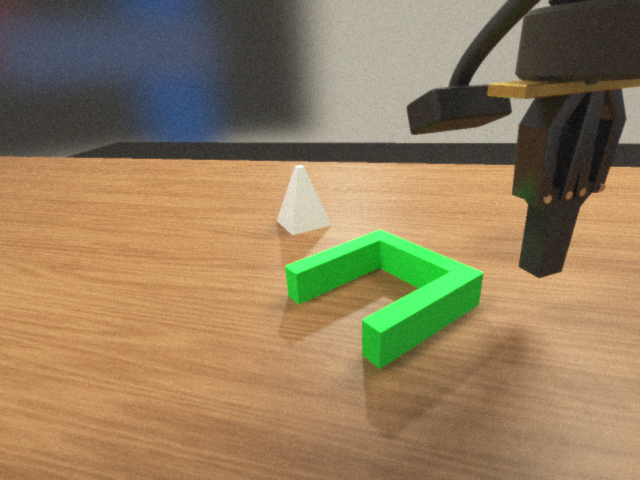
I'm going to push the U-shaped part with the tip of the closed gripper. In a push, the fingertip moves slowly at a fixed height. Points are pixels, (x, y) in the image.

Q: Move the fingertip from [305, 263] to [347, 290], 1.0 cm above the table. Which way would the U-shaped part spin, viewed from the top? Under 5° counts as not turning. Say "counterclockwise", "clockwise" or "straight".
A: counterclockwise
